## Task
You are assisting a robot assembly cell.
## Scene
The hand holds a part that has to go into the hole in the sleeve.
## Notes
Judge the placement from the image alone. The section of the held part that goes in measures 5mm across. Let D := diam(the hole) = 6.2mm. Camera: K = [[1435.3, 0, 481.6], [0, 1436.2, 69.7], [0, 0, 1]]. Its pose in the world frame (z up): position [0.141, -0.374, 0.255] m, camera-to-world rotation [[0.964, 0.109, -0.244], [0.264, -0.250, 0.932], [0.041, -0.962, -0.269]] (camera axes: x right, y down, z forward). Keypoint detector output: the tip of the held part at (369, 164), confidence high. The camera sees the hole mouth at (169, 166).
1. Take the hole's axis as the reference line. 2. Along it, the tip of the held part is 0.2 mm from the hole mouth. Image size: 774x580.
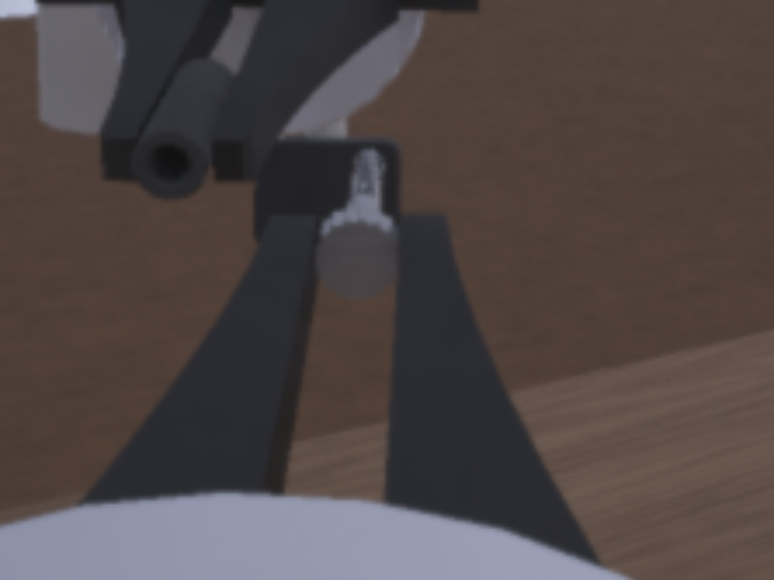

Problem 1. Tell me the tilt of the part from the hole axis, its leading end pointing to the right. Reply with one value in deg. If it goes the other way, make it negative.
0

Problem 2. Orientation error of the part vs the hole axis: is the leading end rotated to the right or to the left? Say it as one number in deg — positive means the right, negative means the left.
0

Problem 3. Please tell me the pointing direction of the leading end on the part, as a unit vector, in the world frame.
[-0.30, 0.96, 0.02]

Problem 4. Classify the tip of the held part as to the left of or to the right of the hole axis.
right

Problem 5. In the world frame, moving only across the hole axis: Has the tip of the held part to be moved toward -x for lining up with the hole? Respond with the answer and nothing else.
yes
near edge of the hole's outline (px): (173, 148)
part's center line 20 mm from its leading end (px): (363, 212)
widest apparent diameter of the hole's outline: 39 px
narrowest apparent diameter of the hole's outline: 35 px
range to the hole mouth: 23.6 cm
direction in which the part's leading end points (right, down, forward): [-0.03, -0.29, 0.96]
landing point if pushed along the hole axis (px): (369, 163)
